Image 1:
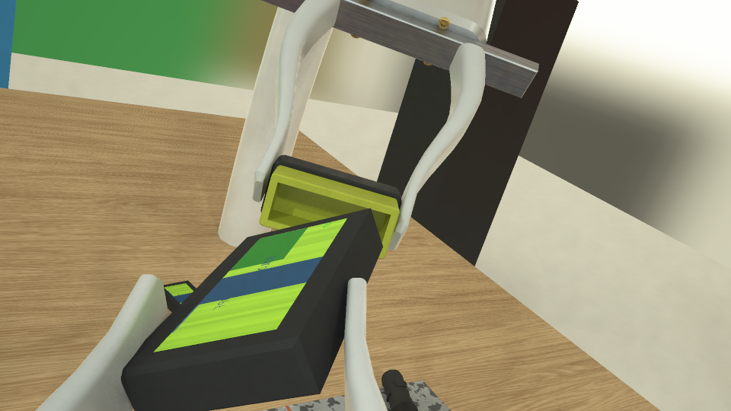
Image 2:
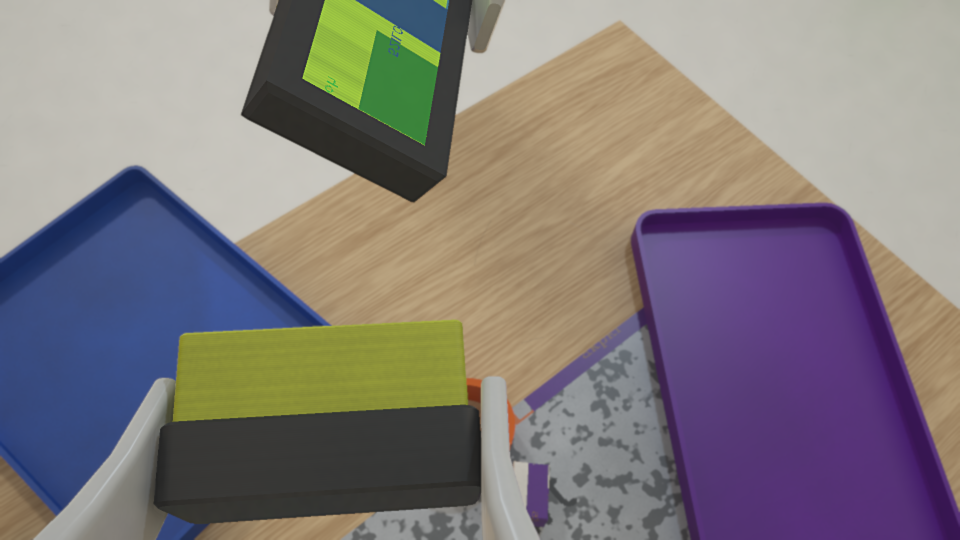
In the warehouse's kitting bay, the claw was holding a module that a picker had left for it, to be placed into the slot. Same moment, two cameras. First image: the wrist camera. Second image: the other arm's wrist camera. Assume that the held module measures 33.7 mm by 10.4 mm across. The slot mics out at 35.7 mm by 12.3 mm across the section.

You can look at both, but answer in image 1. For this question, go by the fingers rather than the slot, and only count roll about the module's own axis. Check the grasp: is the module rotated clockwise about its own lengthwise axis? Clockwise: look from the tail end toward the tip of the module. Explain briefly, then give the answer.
Across its tip, its midline runs from (309,225) to (319,254)
Square in the fingers, that would run from (314,225) to (315,255)
So it's rolled about 18° counterclockwise
=> no

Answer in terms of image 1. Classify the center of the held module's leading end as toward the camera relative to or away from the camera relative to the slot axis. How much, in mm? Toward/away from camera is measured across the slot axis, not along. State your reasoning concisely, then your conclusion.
Image 1: tip at (314,240), slot at (329,217)
Image 2: tip at (345,151), slot at (329,344)
Let g be the gap along the axis, d the offset away from image 1's camera, and s the offset to the right in image 1
s ≈ -2.7 mm
In image 1 it looks 6.3 mm out along the axis: 0.28 g + 0.96 d + 0.02 s = 6.3
In image 2 it looks 31.9 mm out along the axis: 0.94 g - 0.33 d - 0.01 s = 31.9
Solving: g = 32.9 mm, d = -3.0 mm
=> toward, 3.0 mm

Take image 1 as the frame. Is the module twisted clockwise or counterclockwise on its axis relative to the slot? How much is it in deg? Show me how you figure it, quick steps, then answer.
Across its tip, its midline runs from (309,225) to (319,254)
Matched to the slot, that would run from (318,225) to (310,254)
So it's rolled about 34° counterclockwise
=> counterclockwise, 34°

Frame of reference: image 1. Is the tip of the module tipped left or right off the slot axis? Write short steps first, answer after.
Tip at (314,240)
50 mm back along its center line: (239,346)
If it were straight, that would be at (295,329)
The difference has a component of 52.2 px left
At about 5.73 px/mm, that's 52.2 / 5.73 = 9.1 mm
Its tail end leans asin(9.1 / 50) = 10° that way, so its tip points right
=> right

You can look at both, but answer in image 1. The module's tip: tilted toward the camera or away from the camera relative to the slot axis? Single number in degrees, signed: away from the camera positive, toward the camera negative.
-7

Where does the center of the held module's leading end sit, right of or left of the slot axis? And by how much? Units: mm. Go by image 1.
left, 2.7 mm

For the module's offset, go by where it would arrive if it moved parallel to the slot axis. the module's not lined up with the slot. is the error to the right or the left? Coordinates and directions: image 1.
to the left
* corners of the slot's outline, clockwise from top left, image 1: (277,182), (391,214), (379,251), (267,219)
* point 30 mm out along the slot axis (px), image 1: (323,249)
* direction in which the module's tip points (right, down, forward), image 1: [0.19, -0.33, 0.93]
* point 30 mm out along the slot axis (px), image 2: (329,174)
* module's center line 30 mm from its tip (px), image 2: (374,28)
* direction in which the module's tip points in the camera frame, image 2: [-0.09, 0.84, -0.53]
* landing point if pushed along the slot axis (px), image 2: (346,337)
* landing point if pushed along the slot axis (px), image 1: (322,206)

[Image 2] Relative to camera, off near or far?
Near

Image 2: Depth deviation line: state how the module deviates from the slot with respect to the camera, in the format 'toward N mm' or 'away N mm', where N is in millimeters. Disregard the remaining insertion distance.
toward 2.9 mm

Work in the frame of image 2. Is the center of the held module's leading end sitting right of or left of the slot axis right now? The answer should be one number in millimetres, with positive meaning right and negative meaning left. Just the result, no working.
2.7

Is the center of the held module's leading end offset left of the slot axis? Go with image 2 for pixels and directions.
no

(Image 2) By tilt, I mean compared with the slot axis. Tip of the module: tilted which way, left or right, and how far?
11° to the left

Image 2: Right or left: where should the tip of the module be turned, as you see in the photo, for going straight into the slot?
right
